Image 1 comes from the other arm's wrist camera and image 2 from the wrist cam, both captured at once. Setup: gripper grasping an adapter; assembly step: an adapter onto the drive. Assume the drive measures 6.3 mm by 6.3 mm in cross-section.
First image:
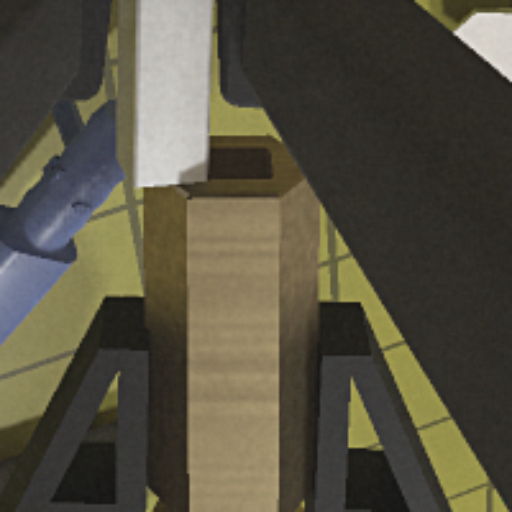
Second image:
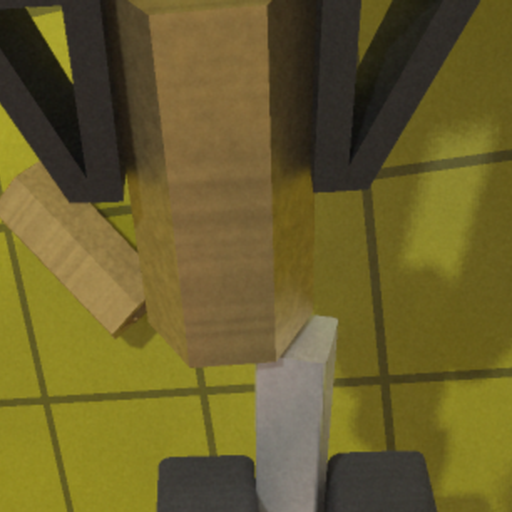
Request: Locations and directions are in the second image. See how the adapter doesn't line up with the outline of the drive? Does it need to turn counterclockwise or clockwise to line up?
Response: clockwise
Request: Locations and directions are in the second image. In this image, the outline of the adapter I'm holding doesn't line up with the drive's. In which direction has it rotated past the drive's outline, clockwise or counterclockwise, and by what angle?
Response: Counterclockwise, 16°.
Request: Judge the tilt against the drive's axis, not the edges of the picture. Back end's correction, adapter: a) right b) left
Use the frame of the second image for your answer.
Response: a
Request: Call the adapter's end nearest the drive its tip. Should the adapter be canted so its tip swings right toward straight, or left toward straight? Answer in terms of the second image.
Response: Left
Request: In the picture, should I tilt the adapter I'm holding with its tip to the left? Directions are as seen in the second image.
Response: Yes
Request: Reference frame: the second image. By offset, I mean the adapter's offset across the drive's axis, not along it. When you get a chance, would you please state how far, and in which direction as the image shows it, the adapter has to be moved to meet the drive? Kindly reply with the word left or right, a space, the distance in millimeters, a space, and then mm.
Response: right 6 mm
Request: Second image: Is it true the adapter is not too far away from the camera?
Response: No
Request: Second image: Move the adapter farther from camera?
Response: No
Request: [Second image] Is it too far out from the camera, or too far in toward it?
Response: Too far out from the camera, 2 mm.
